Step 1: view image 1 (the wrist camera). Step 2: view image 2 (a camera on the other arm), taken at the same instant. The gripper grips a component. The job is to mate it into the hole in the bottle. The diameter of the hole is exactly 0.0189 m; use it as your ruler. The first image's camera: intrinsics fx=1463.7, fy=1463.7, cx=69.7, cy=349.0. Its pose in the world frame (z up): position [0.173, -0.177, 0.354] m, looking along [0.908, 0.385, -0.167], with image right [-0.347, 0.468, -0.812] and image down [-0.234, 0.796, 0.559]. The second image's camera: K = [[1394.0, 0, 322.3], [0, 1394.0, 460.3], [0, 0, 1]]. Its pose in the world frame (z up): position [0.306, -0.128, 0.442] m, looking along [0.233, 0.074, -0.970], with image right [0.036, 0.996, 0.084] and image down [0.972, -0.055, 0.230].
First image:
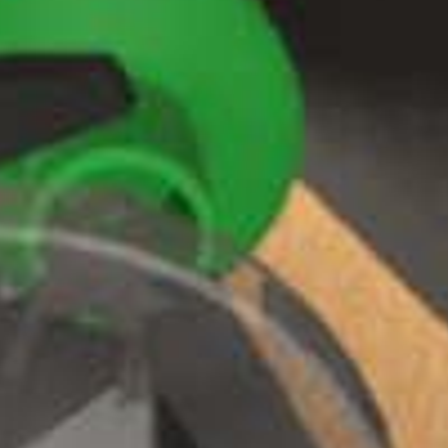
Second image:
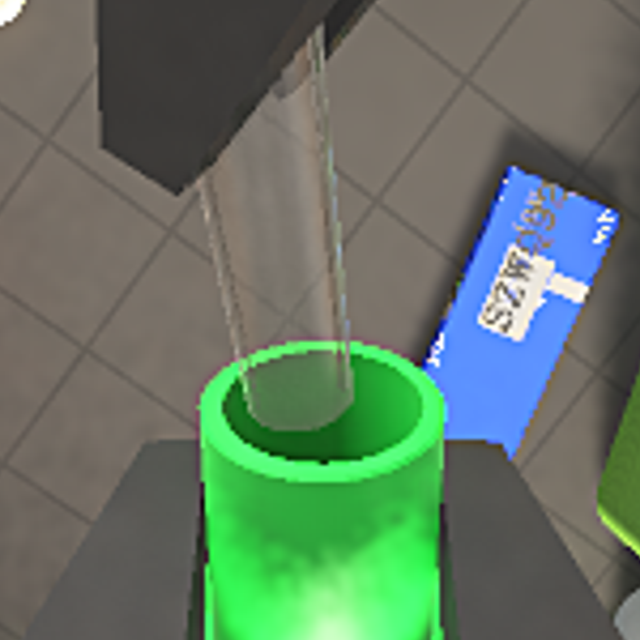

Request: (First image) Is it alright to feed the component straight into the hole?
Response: Not yet. Swing the component's back end 5.6° right and 4.9° farther from the camera, pivoting on its leading end. Then guide it straight in.
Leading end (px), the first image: (112, 229)
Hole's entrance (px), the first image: (120, 242)
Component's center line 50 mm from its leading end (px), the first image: (67, 398)
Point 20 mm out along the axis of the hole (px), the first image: (126, 311)
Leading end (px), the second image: (300, 398)
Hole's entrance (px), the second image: (322, 403)
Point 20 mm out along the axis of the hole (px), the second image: (322, 209)
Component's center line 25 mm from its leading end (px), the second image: (263, 158)
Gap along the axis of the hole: 0.8 mm
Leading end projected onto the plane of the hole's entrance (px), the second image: (300, 405)
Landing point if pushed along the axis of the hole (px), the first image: (112, 227)
